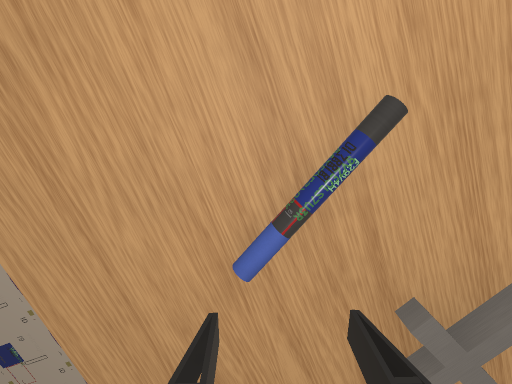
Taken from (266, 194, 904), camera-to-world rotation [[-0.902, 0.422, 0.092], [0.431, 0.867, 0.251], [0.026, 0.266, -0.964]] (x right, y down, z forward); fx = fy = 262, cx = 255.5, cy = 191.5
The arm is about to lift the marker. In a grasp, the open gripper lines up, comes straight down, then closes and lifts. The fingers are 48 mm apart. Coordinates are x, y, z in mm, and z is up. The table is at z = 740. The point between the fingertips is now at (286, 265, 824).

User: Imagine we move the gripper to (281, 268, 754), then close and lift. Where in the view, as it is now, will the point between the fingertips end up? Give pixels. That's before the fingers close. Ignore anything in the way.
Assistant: (278, 240)

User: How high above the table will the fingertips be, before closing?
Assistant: 14 mm

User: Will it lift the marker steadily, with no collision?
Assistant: No

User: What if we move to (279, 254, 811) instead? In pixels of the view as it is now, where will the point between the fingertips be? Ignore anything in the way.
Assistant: (286, 272)

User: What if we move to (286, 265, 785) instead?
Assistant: (274, 267)
